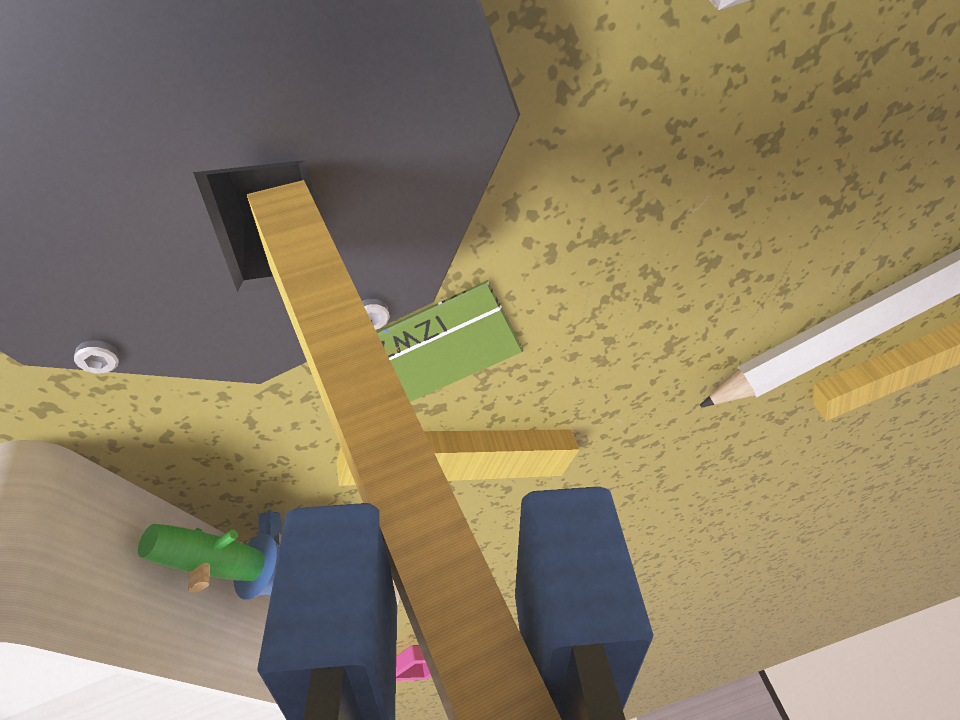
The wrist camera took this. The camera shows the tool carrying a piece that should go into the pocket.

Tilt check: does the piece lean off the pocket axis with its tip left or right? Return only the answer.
left

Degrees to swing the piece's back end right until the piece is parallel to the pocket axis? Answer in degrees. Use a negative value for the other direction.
-14

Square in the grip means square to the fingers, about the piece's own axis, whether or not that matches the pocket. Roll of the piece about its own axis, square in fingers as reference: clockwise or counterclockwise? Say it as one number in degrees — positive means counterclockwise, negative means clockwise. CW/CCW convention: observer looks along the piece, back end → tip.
-3

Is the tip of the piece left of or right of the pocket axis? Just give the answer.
right

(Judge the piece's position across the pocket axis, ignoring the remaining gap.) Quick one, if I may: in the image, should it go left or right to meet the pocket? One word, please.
left

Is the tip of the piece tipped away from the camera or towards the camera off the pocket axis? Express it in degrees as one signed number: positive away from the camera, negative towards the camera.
-7

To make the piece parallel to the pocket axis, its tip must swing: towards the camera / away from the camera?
away

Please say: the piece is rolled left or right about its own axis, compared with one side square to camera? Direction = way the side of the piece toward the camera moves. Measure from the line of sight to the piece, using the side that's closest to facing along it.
right

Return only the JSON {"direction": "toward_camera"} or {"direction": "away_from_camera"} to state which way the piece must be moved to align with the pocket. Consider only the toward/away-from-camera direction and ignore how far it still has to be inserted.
{"direction": "away_from_camera"}
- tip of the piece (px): (286, 226)
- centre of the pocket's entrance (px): (269, 231)
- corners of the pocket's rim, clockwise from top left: (205, 179), (299, 169), (322, 274), (243, 285)
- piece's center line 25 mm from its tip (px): (344, 361)
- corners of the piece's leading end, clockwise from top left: (246, 194), (303, 180), (319, 253), (270, 267)
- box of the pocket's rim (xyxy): [205, 169, 322, 285]
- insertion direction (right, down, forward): [-0.24, -0.72, 0.64]
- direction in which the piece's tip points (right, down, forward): [-0.44, -0.77, 0.47]
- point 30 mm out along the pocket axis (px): (274, 380)
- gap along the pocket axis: 4 mm
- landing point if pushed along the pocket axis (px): (285, 209)
